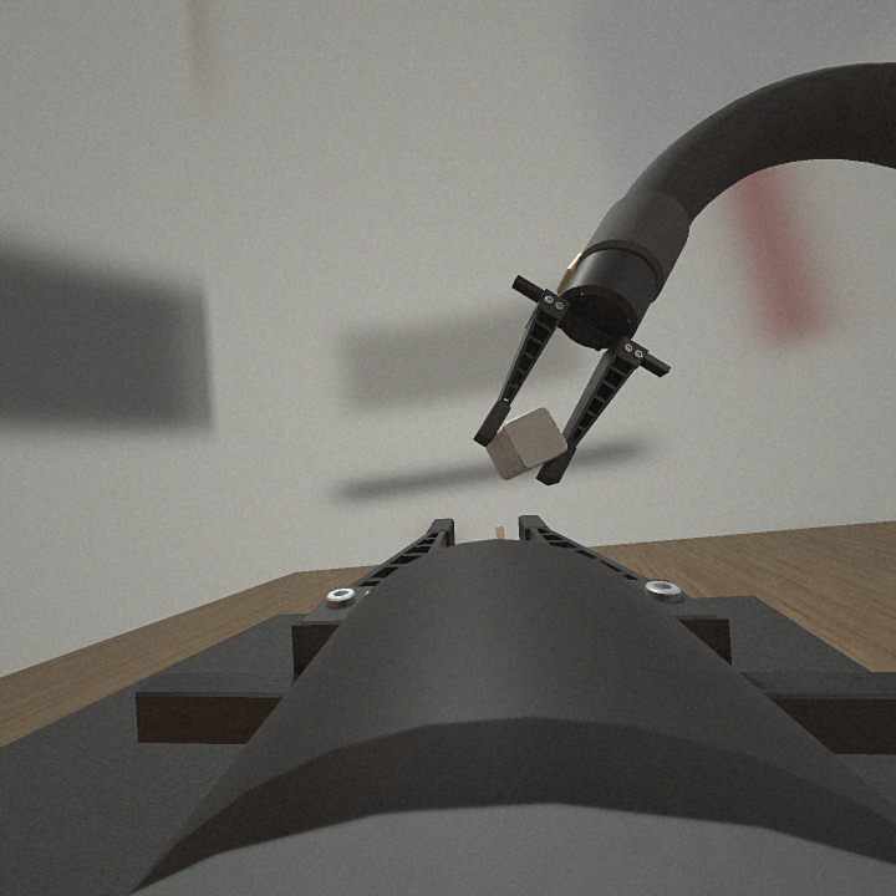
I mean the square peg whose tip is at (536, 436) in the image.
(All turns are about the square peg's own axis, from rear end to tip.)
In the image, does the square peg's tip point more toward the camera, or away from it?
toward
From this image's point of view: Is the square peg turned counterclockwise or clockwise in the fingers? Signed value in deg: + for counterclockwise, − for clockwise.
-32
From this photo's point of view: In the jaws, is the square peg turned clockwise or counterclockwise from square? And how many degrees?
32° clockwise
